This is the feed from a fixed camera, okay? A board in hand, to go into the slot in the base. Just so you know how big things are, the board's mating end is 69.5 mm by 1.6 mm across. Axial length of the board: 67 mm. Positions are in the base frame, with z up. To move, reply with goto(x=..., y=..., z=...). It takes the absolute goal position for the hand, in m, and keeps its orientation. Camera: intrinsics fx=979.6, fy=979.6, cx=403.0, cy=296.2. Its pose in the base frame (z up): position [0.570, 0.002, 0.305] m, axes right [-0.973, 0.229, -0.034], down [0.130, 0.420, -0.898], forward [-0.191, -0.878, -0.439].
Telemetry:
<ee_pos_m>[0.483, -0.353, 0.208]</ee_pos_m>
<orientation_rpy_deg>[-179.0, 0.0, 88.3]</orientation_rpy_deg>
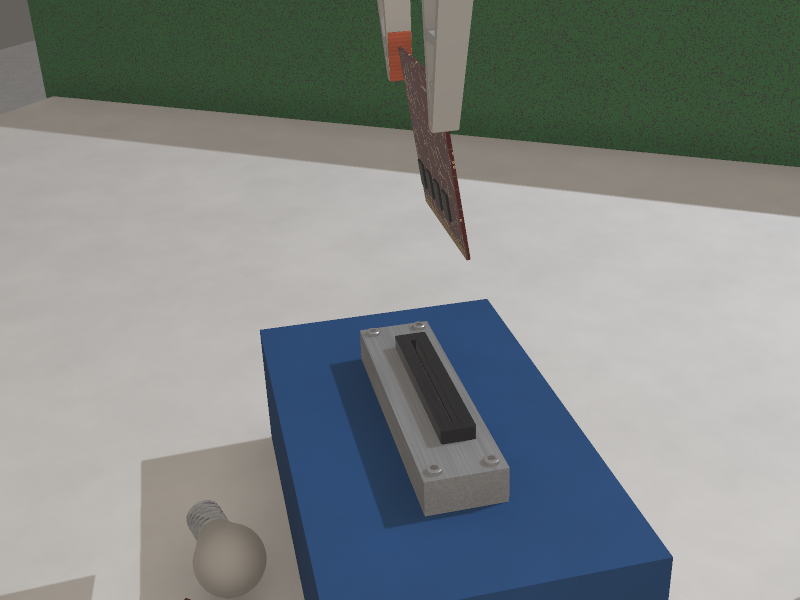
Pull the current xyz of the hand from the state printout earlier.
[0.483, -0.353, 0.208]
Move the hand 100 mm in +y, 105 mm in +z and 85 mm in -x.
goto(x=0.398, y=-0.253, z=0.313)
